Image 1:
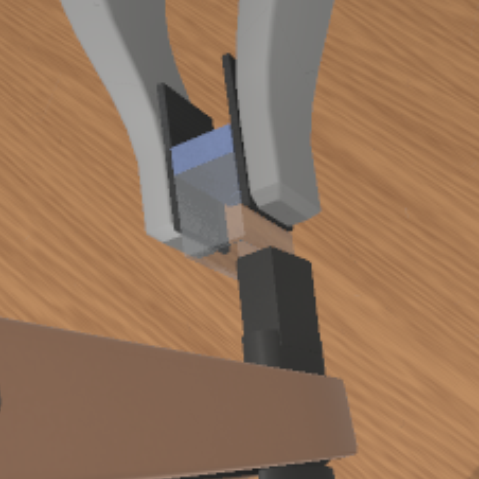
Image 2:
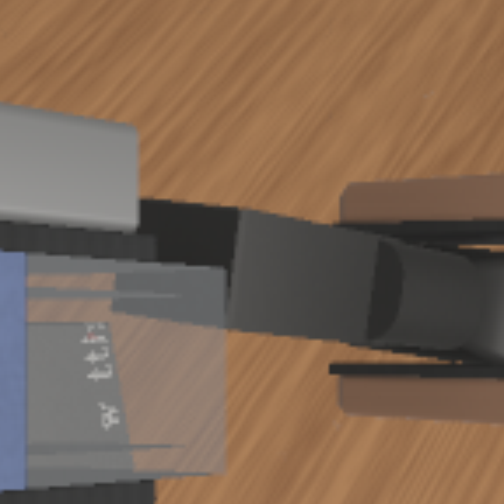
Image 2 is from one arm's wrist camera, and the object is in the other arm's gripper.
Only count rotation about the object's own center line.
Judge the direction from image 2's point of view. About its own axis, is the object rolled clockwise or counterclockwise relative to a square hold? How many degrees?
Clockwise, 6°

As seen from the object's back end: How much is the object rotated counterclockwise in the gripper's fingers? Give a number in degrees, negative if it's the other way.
+6

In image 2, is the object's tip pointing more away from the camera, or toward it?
Toward
